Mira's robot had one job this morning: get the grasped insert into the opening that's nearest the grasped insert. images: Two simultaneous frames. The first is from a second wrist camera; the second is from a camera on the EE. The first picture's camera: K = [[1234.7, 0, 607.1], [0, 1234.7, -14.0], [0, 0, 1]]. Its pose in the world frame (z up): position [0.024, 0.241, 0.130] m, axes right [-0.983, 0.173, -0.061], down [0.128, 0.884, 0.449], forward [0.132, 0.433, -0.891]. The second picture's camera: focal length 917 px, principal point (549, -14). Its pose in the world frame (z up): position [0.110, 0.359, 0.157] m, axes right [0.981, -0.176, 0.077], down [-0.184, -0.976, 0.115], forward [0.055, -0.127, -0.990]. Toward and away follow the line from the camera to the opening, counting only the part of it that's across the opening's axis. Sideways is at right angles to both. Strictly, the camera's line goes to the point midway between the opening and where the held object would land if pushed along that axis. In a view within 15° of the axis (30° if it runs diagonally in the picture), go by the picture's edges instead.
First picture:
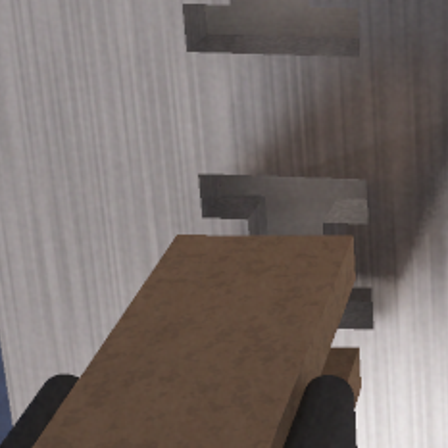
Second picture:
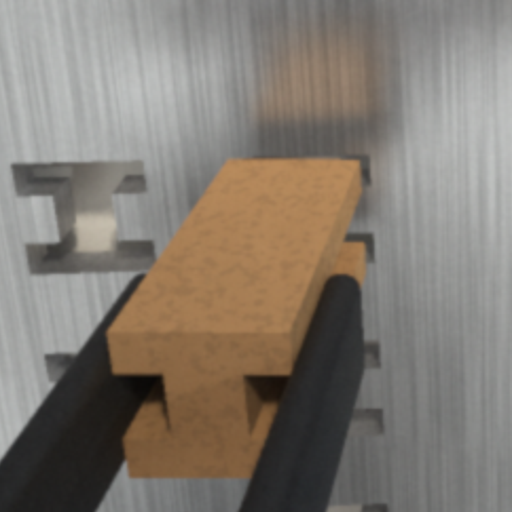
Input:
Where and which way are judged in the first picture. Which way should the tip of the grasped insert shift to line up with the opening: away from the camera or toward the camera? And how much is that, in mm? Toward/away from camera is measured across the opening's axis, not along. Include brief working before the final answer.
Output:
The first picture: tip at (271, 312), opening at (287, 253)
The second picture: tip at (298, 217), opening at (310, 211)
Let g be the gap along the axis, d the offset away from the first picture's camera, and s the offset to the right in the first picture
s ≈ 1.8 mm
In the first picture it looks 5.8 mm out along the axis: 0.55 g + 0.83 d - 0.01 s = 5.8
In the second picture it looks 1.1 mm out along the axis: 0.52 g - 0.83 d - 0.17 s = 1.1
Solving: g = 6.8 mm, d = 2.5 mm
Final answer: Toward, 2.5 mm
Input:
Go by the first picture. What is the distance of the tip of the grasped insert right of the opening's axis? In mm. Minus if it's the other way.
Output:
1.8
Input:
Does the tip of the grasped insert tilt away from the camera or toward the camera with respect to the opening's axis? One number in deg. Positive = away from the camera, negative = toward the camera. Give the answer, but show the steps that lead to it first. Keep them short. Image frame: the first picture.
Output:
If it were straight, the grasped insert would be seen about 36° from end-on
It's seen about 34° from end-on
Its tail end leans 36 - 34 = 2° toward the camera, so its tip points away from the camera
Final answer: 2
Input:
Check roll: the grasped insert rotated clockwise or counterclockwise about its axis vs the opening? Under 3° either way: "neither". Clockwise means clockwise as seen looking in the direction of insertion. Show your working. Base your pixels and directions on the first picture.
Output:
Across its tip, its midline runs from (184, 312) to (357, 313)
Matched to the opening, that would run from (184, 312) to (357, 313)
So it's rolled about 0°
Final answer: neither
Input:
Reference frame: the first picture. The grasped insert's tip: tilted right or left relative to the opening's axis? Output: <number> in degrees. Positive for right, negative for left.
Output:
-3
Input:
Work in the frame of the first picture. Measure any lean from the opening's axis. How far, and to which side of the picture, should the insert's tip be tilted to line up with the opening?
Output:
3° to the right
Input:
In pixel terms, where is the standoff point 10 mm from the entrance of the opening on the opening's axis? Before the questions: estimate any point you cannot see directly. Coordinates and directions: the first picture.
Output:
(255, 303)
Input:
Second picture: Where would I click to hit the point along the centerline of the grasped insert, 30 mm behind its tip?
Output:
(224, 369)
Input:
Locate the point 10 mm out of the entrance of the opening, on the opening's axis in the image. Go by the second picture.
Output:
(296, 250)
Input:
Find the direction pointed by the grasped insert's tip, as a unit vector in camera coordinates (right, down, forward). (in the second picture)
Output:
[-0.01, -0.29, 0.96]
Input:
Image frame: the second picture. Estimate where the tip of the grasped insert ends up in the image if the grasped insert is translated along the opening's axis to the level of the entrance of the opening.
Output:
(307, 192)
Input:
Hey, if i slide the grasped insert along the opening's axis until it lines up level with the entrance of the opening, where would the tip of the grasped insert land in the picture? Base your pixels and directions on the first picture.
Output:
(291, 279)
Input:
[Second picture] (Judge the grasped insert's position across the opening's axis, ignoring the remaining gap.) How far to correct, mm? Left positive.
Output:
-1.2 mm
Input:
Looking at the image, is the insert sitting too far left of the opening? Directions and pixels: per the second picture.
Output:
Yes
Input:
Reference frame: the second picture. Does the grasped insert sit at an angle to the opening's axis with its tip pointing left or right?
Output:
Right
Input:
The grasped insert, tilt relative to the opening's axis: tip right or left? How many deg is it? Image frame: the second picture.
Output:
Right, 4°
